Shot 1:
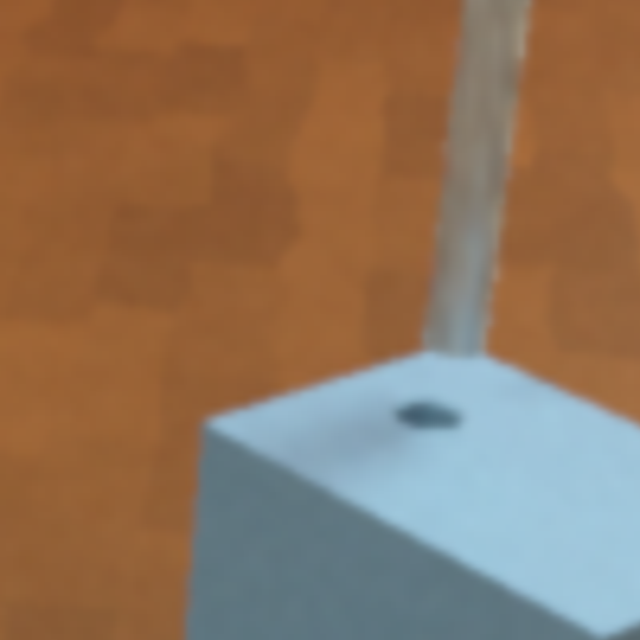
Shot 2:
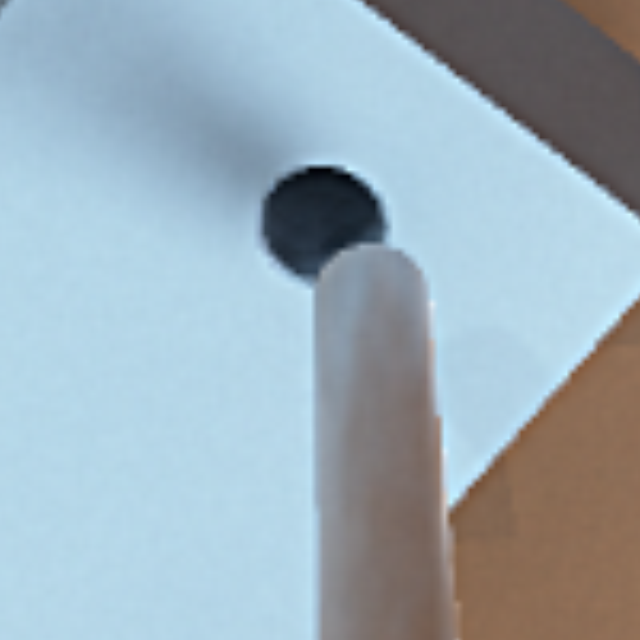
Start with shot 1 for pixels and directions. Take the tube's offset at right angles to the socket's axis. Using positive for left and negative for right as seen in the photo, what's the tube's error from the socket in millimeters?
-1.8 mm
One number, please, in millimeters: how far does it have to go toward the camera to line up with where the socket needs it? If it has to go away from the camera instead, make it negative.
+3.0 mm
